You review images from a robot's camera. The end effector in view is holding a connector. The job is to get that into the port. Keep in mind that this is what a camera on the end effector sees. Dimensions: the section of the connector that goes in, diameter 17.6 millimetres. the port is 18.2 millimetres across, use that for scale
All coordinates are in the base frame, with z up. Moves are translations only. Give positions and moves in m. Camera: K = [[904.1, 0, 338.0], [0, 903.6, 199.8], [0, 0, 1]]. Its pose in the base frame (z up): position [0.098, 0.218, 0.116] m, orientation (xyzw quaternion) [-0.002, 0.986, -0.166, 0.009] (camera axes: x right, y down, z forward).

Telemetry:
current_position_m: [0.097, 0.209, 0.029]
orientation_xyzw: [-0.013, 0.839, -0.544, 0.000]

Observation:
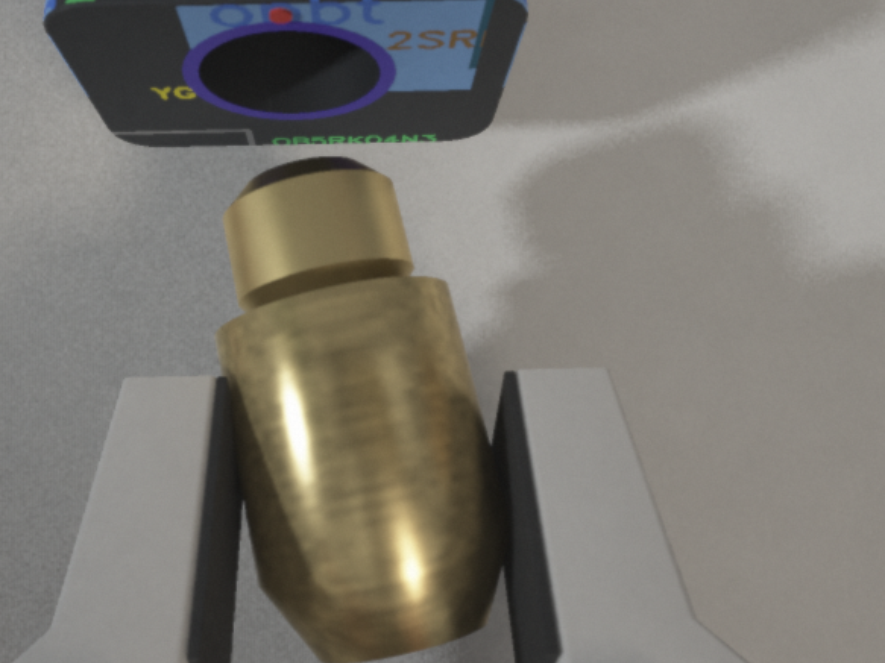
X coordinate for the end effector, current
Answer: 0.097 m

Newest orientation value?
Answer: [-0.013, 0.839, -0.544, 0.000]

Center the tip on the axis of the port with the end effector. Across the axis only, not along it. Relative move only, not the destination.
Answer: [0.001, 0.000, 0.005]
